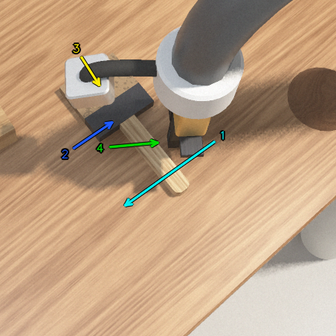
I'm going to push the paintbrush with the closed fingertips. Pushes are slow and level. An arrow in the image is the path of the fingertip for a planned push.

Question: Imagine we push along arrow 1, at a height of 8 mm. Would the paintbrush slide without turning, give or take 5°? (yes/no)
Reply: no
